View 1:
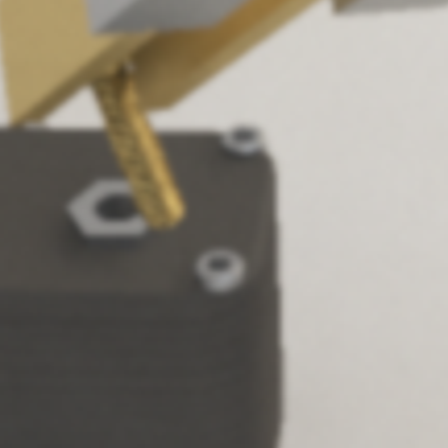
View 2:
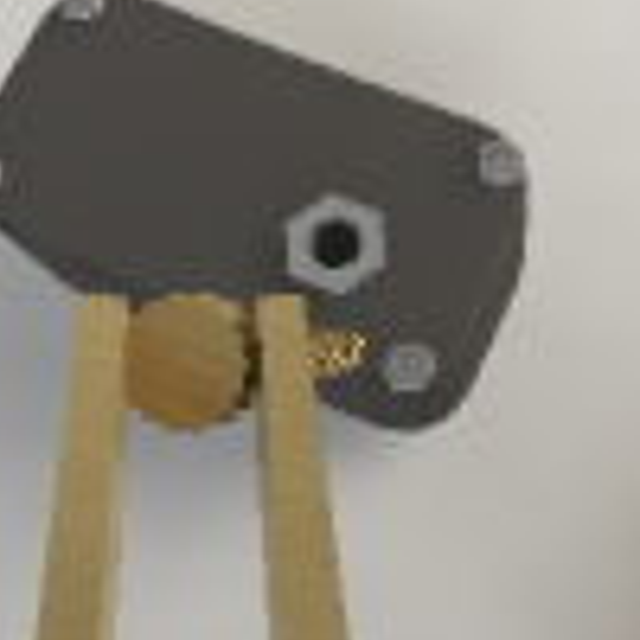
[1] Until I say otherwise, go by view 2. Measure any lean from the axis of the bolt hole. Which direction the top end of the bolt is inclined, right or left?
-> It is inclined to the left.

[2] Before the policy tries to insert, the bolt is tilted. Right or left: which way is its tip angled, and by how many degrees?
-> Right, 16 degrees

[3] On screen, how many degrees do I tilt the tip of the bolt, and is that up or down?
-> 10°, down

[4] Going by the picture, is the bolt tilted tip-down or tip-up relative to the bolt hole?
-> tip-up

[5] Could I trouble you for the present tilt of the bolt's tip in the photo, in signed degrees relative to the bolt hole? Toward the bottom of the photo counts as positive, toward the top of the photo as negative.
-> -10°

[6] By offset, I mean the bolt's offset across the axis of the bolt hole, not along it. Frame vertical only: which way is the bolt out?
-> Toward the bottom

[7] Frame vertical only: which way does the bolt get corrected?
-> Toward the top

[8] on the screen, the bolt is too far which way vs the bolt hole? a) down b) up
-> a

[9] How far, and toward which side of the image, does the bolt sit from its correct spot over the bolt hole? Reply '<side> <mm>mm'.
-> right 1.2mm

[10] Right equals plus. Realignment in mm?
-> -1.2 mm

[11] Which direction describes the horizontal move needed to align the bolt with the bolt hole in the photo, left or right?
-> Left
